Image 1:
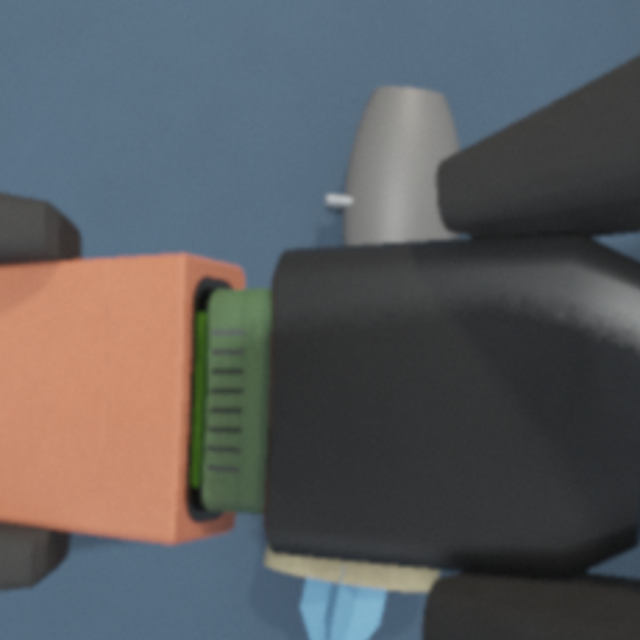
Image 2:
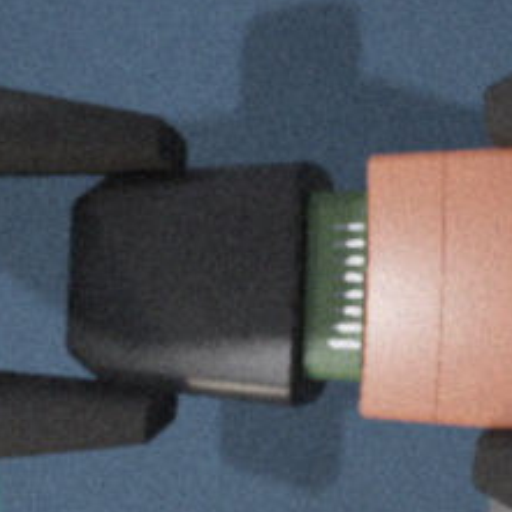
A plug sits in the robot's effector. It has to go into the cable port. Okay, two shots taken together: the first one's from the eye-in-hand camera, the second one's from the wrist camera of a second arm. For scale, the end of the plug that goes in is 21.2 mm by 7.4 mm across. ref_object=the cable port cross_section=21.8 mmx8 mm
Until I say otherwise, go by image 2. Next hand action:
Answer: It's lined up and straight, so push it straight in.
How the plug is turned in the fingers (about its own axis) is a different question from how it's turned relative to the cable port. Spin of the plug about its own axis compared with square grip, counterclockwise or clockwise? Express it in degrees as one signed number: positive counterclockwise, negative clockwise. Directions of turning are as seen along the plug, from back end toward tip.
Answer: 0
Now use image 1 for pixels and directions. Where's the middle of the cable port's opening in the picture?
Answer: [213, 399]
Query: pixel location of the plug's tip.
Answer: [223, 400]
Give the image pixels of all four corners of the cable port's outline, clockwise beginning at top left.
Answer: [196, 284], [233, 291], [226, 507], [188, 514]
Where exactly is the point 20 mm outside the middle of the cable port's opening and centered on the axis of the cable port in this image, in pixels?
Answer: [404, 404]
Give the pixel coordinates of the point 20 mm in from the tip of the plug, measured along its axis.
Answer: [416, 404]
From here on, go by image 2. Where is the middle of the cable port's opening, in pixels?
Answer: [385, 286]
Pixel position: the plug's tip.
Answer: [376, 285]
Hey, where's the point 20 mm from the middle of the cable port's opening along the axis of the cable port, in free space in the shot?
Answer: [232, 282]
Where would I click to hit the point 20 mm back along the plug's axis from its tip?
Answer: [224, 282]
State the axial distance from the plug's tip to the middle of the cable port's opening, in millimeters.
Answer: 1.1
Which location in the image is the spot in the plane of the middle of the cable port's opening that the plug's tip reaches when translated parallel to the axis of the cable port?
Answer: [385, 286]
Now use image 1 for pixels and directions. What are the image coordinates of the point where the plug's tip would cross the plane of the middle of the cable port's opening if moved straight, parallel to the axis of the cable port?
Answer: [213, 399]
